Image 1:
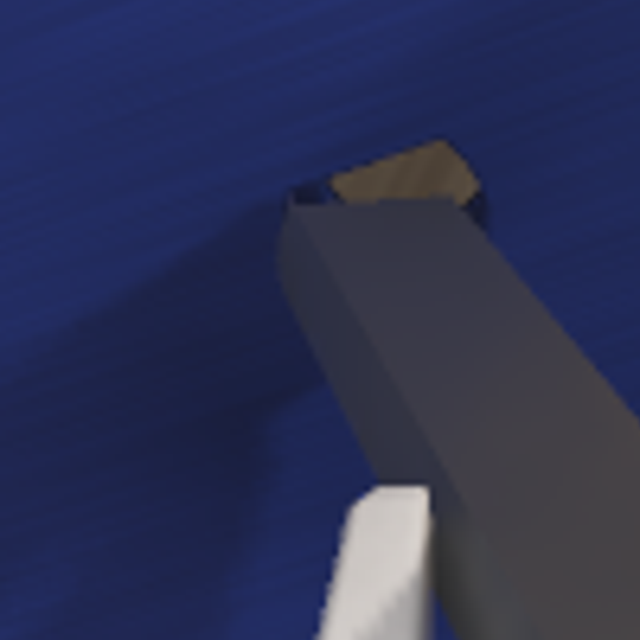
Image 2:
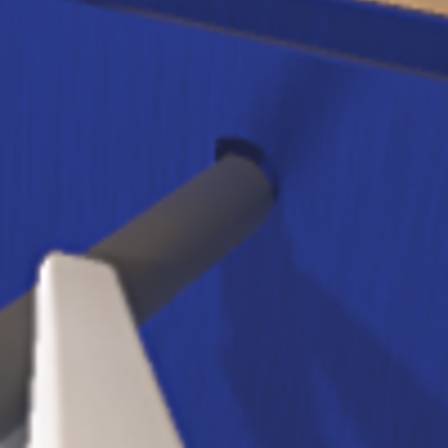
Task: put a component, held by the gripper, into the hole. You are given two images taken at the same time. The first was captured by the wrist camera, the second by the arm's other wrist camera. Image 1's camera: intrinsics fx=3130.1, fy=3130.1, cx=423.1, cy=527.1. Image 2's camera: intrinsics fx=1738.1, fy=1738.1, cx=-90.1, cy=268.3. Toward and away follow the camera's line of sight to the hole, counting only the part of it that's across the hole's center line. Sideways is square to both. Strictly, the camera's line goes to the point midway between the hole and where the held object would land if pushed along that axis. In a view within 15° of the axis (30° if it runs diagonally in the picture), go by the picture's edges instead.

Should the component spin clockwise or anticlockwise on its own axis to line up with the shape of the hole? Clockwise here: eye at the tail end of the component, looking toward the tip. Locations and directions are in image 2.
Anticlockwise
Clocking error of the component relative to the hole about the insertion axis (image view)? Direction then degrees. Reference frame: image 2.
CW 18.8 deg
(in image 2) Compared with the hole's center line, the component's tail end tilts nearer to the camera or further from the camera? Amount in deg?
Nearer, 11.6°
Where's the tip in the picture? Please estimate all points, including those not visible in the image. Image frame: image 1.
(374, 255)
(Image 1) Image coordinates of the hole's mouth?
(385, 220)
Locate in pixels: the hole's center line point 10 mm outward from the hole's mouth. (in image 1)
(372, 273)
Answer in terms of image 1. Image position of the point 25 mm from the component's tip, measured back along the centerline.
(449, 371)
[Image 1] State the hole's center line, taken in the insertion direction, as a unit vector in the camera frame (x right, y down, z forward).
[0.06, -0.37, 0.93]
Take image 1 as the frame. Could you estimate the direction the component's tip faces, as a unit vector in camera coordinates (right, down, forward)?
[-0.16, -0.30, 0.94]
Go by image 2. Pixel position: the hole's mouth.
(236, 177)
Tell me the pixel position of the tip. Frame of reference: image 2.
(231, 196)
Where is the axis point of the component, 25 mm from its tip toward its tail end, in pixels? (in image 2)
(158, 250)
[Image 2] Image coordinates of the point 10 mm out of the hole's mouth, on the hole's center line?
(206, 213)
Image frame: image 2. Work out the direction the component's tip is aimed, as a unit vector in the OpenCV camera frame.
[0.48, -0.28, 0.83]
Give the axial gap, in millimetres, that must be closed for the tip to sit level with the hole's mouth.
3.6 mm
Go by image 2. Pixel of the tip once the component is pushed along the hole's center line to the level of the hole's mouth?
(241, 183)
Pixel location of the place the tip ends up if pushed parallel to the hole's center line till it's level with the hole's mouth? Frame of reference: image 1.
(378, 236)
